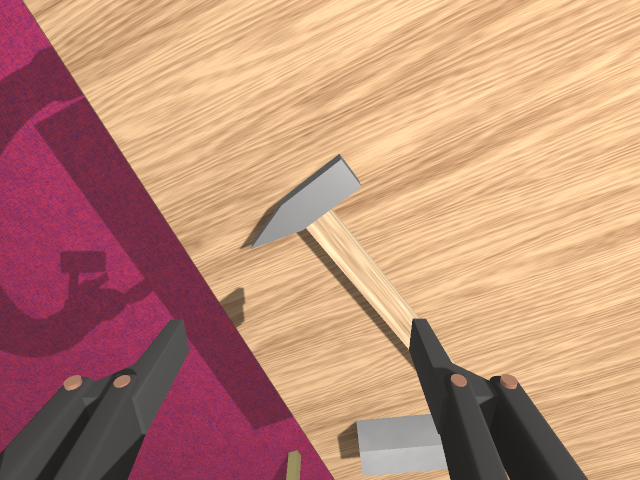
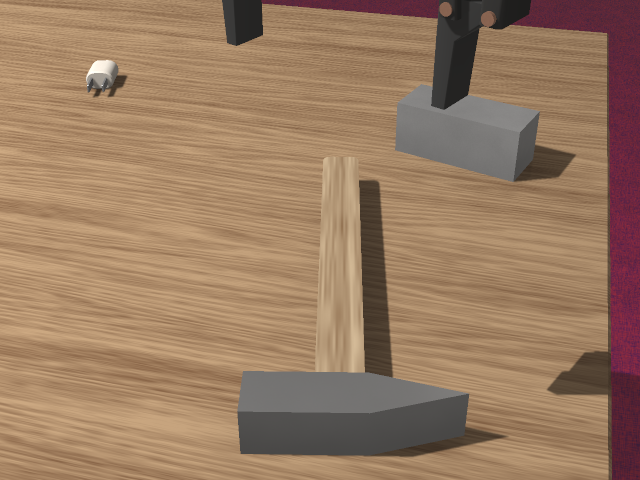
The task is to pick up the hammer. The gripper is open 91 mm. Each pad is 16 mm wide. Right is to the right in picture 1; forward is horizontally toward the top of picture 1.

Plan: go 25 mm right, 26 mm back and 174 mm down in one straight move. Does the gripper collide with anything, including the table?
Yes
